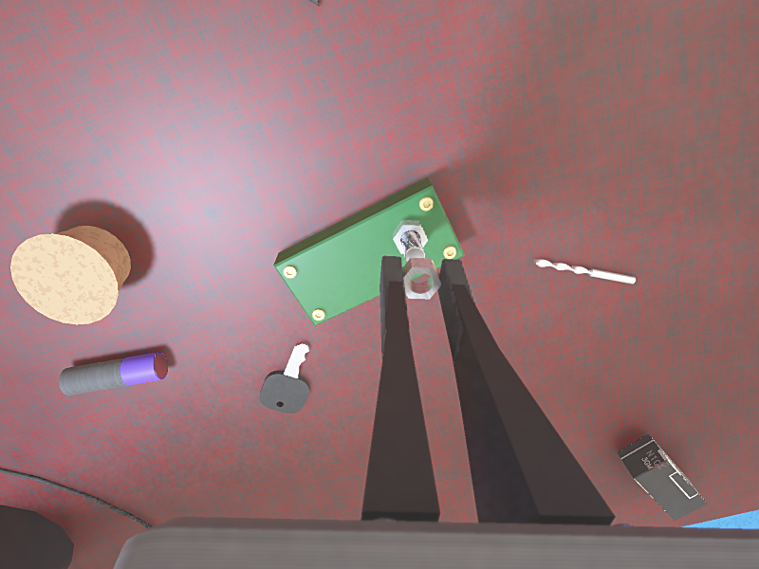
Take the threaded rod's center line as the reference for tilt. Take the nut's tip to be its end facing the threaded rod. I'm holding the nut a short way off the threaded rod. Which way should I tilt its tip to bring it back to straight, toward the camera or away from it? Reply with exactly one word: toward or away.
away
